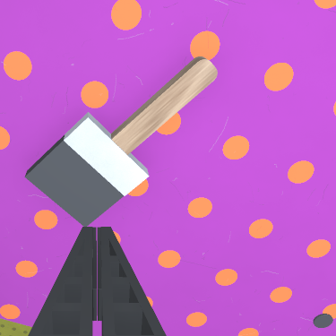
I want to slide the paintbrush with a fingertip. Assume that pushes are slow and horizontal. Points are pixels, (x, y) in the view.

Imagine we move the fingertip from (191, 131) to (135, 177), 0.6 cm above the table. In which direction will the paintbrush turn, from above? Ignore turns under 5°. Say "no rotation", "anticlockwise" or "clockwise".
clockwise
